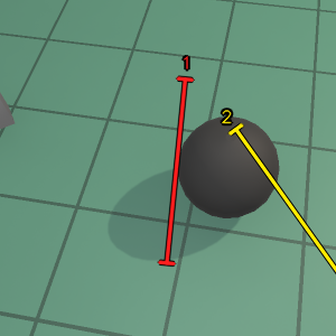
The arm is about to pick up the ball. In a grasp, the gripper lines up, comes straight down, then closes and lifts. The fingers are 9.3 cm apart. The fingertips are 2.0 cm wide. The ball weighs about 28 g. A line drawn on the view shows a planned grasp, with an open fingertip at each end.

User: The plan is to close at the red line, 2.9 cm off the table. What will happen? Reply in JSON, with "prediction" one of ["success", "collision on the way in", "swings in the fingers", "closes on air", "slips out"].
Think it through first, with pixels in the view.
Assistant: Open fingertips: (166, 263) and (185, 79)
Way in: clear.
The fingers overlap it by 1.2 cm from their tips.
They meet a corner or a slope.
That's too steep for friction to hold.
Answer: {"prediction": "slips out"}
